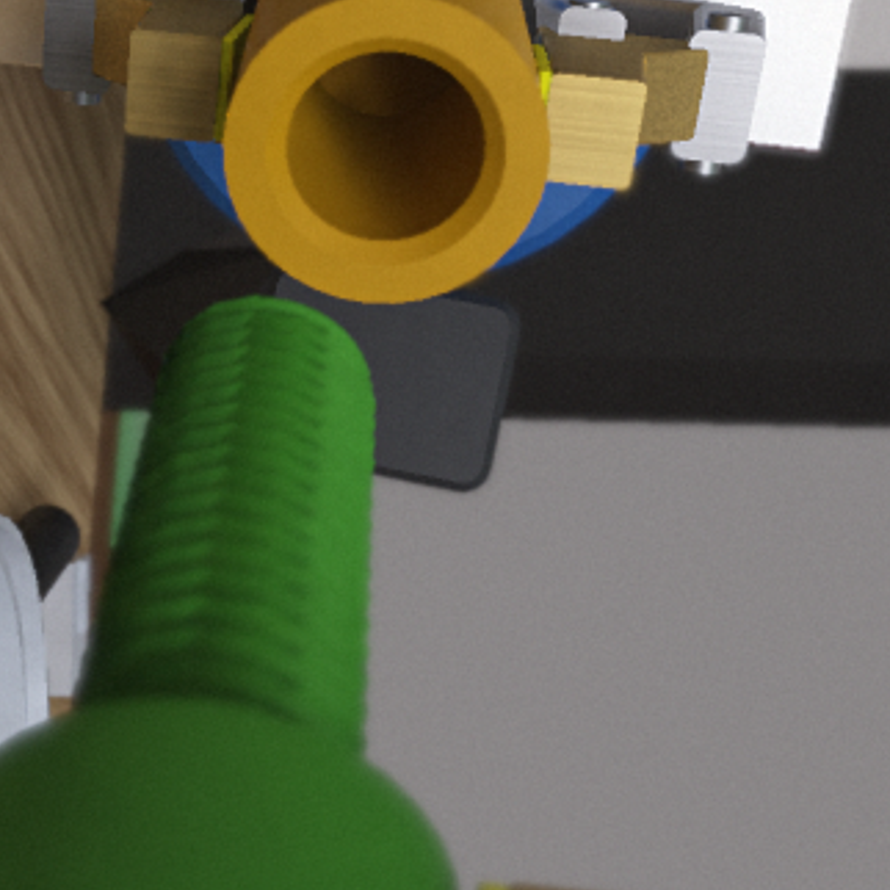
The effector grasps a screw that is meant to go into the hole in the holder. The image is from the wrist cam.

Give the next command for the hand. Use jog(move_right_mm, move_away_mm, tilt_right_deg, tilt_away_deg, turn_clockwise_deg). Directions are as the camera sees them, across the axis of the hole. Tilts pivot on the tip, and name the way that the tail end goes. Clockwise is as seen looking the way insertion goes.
jog(7.7, -7.7, 0, 0, 0)

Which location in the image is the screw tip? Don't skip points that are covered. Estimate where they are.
(265, 390)

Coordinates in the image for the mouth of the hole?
(385, 155)

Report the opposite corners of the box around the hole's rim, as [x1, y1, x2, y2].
[284, 57, 486, 248]

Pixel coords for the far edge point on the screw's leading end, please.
(260, 475)

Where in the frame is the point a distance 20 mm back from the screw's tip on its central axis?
(243, 544)

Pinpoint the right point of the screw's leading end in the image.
(365, 399)

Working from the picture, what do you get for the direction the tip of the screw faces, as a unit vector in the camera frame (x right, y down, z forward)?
[0.09, -0.50, 0.86]

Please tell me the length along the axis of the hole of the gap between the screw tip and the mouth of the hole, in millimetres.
29

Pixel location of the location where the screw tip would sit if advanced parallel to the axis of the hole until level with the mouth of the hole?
(289, 231)

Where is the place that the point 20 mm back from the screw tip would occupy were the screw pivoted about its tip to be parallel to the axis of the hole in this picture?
(243, 544)
